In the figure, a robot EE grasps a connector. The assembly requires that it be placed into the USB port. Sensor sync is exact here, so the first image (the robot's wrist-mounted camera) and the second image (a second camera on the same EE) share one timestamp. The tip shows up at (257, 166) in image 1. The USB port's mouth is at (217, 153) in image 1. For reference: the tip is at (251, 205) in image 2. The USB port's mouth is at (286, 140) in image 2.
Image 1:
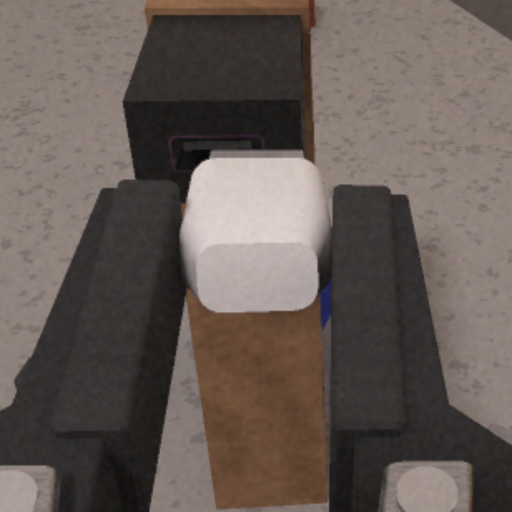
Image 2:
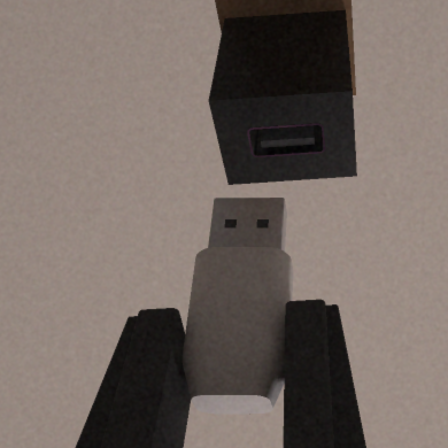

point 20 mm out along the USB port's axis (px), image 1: (205, 230)
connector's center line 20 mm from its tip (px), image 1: (257, 217)
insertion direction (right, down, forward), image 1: [-0.11, -0.58, 0.81]
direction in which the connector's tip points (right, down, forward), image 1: [-0.17, -0.38, 0.91]
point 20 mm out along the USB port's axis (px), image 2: (284, 210)
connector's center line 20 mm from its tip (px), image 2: (241, 305)
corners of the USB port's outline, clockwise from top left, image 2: (248, 129), (321, 124), (323, 151), (253, 156)
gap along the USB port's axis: 12 mm
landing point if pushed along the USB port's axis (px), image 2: (255, 165)
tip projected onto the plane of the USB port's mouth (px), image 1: (261, 124)

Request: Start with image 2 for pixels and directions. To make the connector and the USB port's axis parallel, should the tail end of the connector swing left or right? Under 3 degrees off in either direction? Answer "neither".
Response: neither

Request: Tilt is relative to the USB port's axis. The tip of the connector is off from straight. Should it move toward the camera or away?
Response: away

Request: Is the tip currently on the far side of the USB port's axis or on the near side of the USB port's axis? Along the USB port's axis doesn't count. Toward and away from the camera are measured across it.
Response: far side

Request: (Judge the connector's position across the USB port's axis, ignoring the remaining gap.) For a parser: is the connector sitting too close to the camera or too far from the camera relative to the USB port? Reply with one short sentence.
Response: It is too far from the camera.

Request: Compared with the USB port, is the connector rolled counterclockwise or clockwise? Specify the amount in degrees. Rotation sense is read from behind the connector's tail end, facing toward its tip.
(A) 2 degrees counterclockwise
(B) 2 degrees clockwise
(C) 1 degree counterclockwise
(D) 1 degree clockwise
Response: B

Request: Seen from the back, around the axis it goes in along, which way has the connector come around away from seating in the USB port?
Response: Clockwise

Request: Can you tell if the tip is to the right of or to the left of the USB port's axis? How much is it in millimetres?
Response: left, 5 mm

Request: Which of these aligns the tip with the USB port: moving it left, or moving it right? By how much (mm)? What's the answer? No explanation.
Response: right, 5 mm
